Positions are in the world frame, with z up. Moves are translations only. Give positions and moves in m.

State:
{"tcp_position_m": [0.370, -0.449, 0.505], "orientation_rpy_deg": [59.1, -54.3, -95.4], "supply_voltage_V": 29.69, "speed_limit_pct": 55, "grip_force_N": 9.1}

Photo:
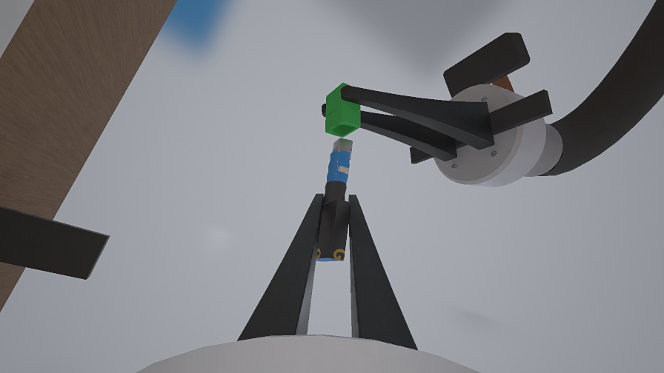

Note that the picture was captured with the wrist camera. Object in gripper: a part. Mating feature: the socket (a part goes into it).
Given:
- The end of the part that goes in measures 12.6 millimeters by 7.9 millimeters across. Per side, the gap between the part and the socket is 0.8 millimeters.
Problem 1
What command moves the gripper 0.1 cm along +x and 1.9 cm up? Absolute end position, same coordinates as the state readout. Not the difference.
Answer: [0.371, -0.449, 0.524]
